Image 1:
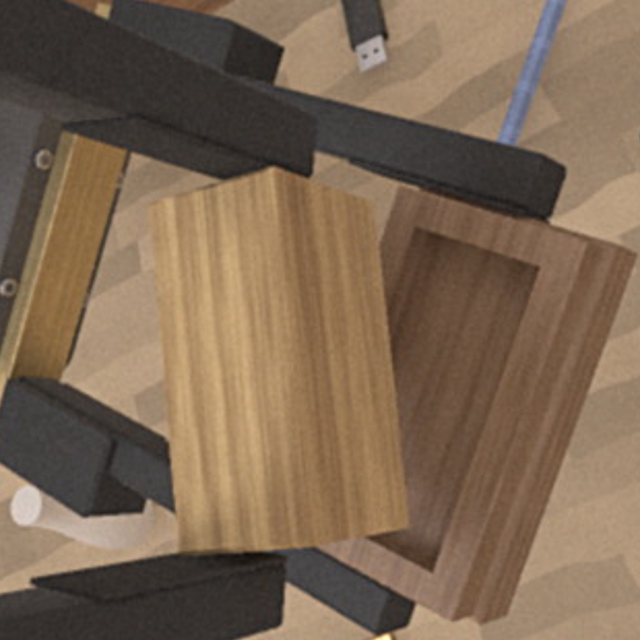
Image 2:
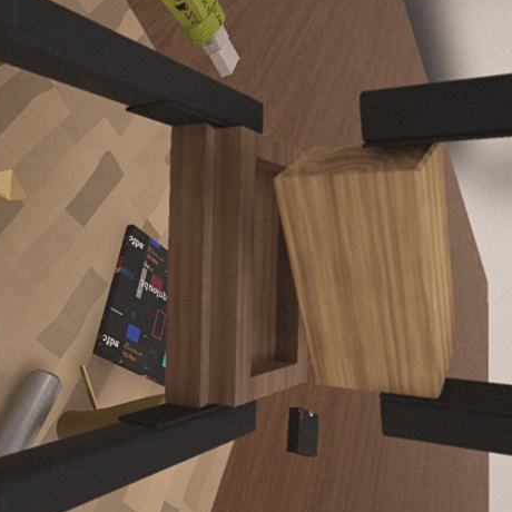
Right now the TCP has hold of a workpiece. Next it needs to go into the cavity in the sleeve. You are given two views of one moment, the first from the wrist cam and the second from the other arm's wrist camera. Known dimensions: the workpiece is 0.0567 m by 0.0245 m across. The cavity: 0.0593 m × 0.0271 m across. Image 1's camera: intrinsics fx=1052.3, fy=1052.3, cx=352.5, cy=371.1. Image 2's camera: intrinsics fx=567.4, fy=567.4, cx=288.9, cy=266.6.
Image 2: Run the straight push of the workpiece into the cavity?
Not yet. Tilt the workpiece's tail end 2° toward the viewer, pivoting on its leading end. Twist it 28° clockwise, as seen from its tail end. Move the workpiece 10 mm away from the viewer. Then push it straight in.
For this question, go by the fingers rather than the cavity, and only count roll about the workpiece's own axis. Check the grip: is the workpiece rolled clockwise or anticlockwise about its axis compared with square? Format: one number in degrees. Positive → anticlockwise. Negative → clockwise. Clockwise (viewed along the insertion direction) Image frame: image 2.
11
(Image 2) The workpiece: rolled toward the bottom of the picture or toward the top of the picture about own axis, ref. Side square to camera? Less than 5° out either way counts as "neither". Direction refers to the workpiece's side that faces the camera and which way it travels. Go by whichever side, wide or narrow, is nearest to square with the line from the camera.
Down
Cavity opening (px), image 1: (423, 397)
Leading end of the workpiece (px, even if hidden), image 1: (333, 372)
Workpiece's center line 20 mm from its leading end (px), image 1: (269, 368)
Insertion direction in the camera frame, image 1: [0.54, 0.05, 0.84]
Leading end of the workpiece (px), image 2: (312, 266)
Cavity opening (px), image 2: (278, 267)
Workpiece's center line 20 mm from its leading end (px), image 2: (388, 268)
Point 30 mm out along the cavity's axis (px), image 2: (377, 269)
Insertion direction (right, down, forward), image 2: [-0.88, -0.02, 0.48]
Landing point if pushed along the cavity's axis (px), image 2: (259, 265)
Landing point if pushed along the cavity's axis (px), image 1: (380, 376)
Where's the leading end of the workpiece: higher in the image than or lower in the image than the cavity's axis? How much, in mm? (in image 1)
3 mm higher
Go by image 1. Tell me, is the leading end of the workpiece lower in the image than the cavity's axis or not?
No
